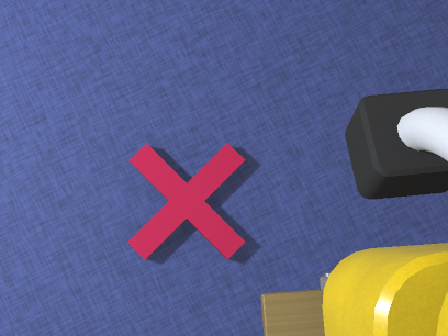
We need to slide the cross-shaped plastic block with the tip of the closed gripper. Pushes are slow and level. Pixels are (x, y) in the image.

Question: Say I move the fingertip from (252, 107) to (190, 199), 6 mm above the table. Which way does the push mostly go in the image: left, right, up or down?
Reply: down

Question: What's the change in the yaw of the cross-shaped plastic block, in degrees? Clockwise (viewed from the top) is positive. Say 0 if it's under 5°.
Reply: 0
